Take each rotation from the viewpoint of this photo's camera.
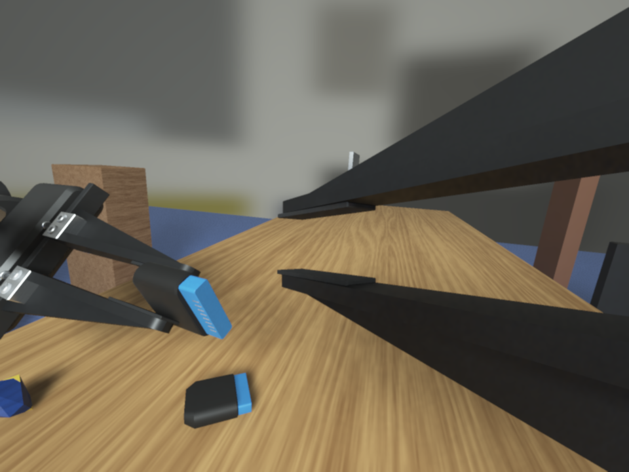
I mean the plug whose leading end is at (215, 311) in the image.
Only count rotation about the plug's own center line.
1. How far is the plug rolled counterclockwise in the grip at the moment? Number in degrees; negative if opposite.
-25
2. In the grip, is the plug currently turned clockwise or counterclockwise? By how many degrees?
25° clockwise
